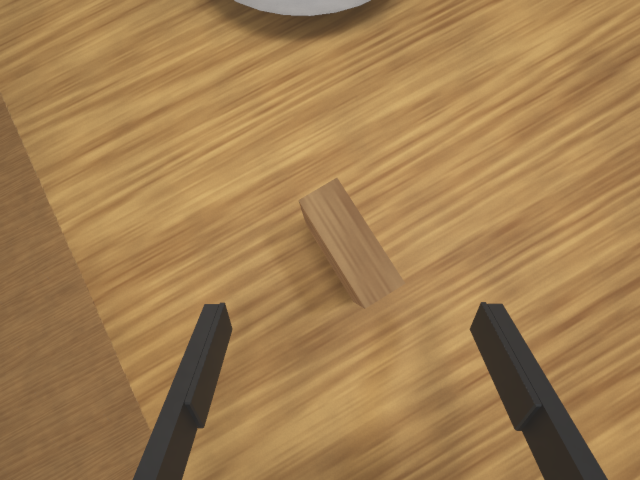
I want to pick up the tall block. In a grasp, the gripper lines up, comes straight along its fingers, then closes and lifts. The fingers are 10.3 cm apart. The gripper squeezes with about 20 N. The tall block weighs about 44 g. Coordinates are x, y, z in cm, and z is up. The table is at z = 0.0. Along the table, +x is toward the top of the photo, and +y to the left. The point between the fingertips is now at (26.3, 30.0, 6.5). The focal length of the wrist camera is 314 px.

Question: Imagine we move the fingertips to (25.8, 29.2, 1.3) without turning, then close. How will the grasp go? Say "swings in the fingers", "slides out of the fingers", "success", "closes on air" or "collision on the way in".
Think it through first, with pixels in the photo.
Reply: Open fingertips: (269, 317) and (447, 316)
Their height above the table: 1.3 cm
Way in: clear.
Between the pads: nothing. They close 0.3 cm to the side of it.
Answer: closes on air

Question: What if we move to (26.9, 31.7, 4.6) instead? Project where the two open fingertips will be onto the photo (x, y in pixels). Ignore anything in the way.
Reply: (207, 300) and (418, 300)

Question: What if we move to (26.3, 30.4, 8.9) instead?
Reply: (197, 321) and (494, 321)

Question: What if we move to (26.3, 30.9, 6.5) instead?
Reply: (206, 315) and (450, 315)

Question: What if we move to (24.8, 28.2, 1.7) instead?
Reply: (285, 336) and (468, 336)

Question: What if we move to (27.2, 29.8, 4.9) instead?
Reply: (244, 293) and (459, 293)

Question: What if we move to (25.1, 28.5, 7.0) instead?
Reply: (261, 346) and (520, 347)

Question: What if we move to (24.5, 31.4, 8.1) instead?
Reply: (176, 369) and (459, 370)

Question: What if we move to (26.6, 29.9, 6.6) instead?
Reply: (229, 308) and (474, 308)
